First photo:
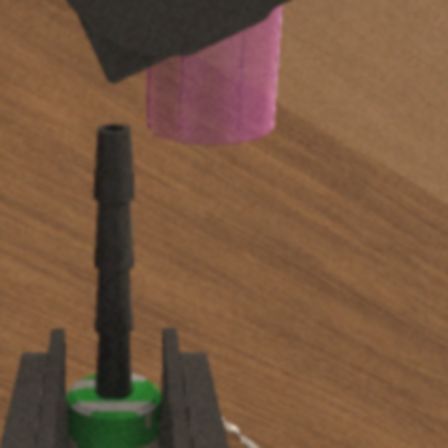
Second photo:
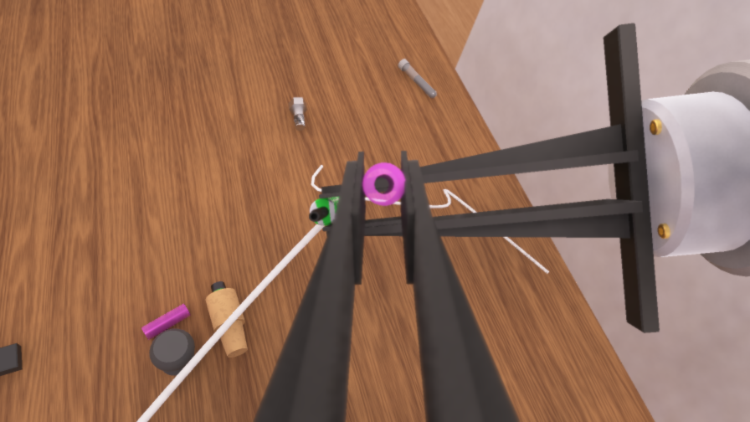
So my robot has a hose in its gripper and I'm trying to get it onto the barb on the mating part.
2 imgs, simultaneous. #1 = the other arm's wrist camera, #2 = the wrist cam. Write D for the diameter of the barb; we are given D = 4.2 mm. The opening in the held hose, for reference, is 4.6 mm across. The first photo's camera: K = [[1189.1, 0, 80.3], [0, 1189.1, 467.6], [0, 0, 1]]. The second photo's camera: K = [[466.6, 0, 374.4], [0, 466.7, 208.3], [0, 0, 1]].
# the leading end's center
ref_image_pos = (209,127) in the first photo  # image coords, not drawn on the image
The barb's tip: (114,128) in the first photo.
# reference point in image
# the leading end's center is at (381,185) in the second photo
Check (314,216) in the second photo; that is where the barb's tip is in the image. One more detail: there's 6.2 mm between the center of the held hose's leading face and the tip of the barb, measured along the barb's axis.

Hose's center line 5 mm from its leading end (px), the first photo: (212,61)
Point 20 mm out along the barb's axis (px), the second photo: (304,220)
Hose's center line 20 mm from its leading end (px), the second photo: (382,184)
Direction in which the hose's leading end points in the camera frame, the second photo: [-0.01, -0.04, 1.00]
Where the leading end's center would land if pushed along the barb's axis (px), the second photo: (380,185)
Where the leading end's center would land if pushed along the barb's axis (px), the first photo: (206,204)
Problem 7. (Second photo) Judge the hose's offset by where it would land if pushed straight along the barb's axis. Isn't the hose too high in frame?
Yes
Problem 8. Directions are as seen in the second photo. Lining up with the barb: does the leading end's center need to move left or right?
Left
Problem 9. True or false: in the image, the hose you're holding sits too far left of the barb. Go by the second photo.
False
